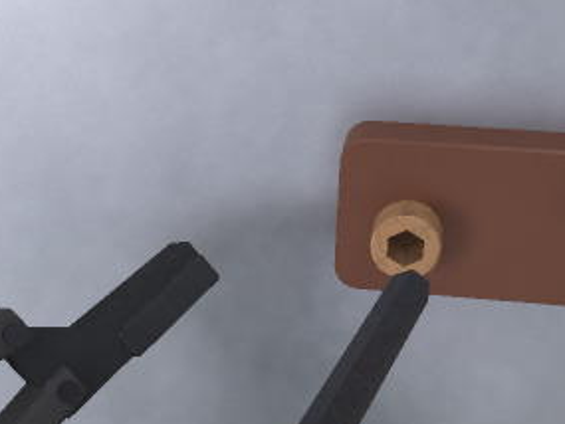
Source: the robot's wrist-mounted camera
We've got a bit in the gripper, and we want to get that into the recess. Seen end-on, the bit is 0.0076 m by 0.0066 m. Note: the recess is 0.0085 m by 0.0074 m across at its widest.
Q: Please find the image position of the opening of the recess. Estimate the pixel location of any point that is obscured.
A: (405, 248)
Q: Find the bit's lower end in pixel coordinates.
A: (411, 286)
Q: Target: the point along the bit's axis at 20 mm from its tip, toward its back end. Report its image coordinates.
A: (377, 343)
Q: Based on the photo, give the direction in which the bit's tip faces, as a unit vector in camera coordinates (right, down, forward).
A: [0.39, -0.49, 0.78]
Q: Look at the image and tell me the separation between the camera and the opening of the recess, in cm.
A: 23.3 cm
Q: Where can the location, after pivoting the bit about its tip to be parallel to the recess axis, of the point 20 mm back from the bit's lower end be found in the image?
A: (406, 343)
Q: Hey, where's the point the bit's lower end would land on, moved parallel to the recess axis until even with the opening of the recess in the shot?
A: (417, 209)
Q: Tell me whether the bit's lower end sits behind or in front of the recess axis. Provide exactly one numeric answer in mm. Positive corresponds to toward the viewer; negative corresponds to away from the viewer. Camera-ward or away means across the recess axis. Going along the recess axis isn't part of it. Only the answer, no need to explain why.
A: 8.9
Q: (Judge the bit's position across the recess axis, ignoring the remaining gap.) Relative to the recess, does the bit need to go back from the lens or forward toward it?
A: Back from the lens, 8.9 mm.
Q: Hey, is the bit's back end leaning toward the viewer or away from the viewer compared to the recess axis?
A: away
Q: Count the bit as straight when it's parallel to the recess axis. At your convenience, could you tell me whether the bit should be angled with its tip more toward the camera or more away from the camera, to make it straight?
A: Away
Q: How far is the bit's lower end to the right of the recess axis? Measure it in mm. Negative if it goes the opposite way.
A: 1.8
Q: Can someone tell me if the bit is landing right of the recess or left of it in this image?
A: It's landing right of it.
